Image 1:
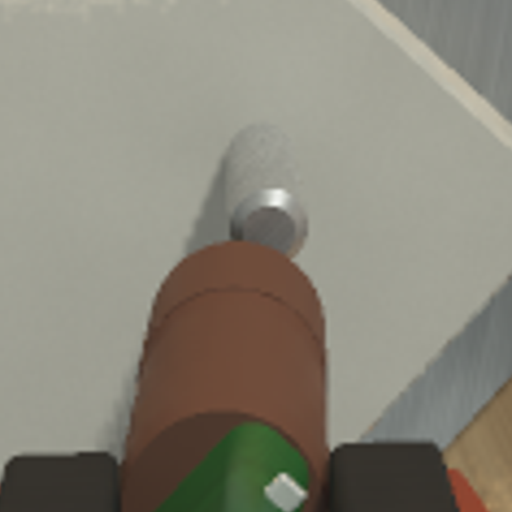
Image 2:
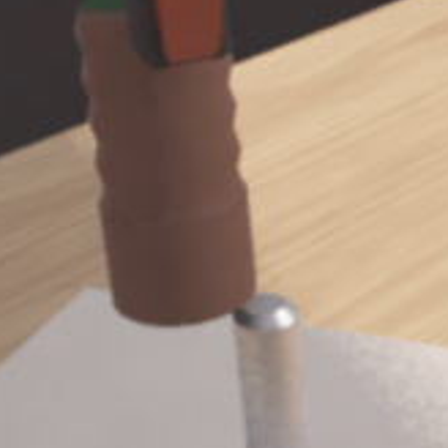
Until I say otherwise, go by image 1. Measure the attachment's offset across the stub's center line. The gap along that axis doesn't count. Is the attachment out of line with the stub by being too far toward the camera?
No
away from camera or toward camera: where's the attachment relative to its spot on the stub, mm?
away from camera, 7.3 mm
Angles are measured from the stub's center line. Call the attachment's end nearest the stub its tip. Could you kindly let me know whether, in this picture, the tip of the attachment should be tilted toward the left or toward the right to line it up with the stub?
The tip should be tilted toward the left.
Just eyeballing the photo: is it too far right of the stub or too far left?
It's too far left.
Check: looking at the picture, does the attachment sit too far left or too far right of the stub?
Too far left
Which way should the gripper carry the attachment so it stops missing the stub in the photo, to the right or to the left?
It should carry it to the right.
